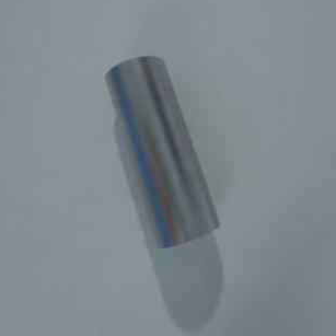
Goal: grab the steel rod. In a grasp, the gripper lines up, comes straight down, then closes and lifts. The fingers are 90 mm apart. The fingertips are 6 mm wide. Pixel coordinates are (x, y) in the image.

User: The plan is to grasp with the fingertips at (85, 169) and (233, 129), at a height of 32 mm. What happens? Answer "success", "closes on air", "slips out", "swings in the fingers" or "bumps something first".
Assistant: slips out
